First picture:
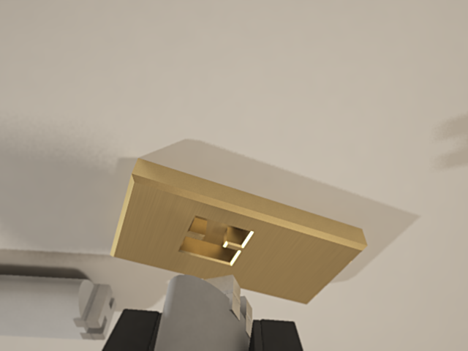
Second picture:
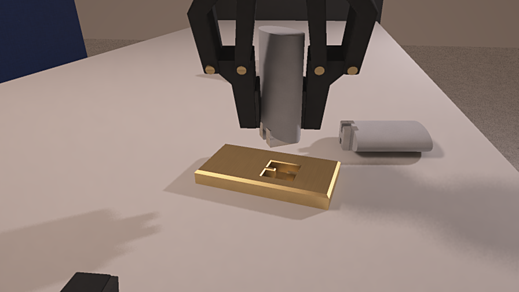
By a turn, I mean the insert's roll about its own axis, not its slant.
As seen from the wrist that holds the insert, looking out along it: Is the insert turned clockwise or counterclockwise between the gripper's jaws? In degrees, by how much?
24 degrees counterclockwise
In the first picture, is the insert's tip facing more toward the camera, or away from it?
Away
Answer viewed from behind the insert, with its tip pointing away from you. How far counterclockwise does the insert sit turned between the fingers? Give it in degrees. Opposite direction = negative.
24
